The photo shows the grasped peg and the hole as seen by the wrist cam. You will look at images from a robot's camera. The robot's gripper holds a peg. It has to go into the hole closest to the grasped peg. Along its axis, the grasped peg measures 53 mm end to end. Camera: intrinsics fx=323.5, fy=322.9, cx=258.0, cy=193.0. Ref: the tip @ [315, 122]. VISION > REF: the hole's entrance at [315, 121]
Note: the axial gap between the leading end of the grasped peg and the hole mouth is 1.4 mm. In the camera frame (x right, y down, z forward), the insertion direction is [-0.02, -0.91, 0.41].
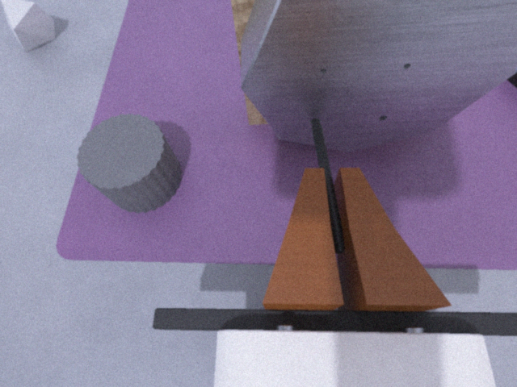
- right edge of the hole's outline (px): [320, 120]
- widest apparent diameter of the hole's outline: 11 px
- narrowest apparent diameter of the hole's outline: 6 px
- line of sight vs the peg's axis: 55°
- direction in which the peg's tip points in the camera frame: [-0.09, -0.91, 0.41]
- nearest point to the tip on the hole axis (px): [315, 124]
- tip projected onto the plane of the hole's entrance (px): [315, 119]

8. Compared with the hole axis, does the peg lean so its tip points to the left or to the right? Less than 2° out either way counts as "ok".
left

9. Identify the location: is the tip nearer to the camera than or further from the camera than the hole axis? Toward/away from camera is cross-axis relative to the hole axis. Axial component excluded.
nearer
